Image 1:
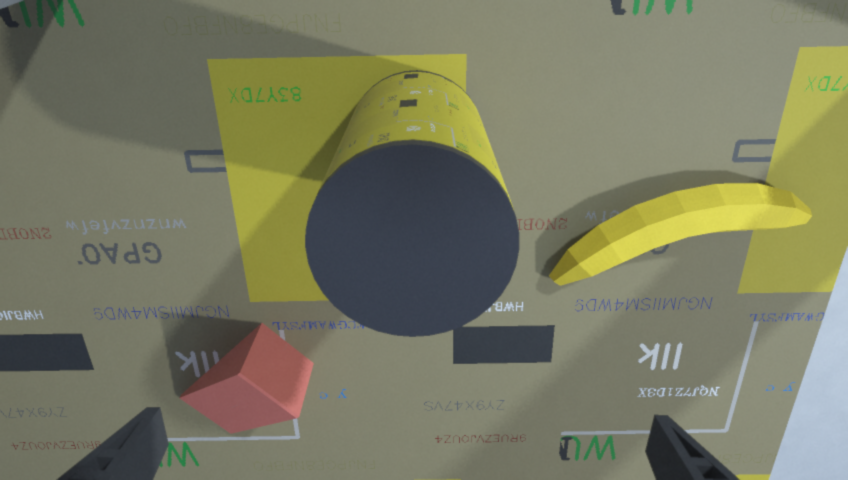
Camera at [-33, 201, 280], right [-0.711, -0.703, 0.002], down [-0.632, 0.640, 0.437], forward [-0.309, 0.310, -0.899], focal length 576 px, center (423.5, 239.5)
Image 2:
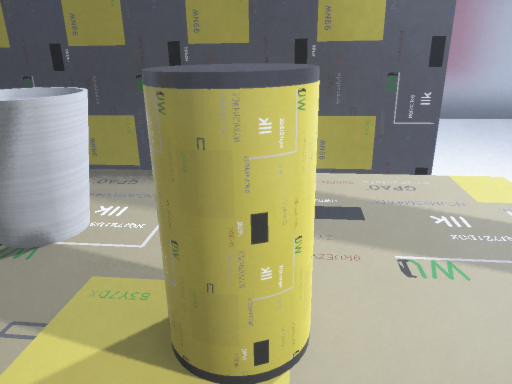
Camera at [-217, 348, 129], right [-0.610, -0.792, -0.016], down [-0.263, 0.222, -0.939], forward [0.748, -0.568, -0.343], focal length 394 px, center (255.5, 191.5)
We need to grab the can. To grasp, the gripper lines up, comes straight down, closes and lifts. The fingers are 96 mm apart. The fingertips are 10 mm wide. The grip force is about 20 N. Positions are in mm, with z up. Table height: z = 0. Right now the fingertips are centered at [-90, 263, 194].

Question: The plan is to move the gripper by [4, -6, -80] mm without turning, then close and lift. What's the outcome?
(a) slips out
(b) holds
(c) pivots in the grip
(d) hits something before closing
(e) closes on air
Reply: b

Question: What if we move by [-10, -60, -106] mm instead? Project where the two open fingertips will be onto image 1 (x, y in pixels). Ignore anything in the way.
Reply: [419, 114] and [703, 120]

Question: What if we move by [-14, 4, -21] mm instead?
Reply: [239, 400] and [637, 407]

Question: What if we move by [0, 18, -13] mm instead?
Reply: [143, 426] and [563, 433]

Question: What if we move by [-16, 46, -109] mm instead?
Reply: [242, 311] and [482, 315]
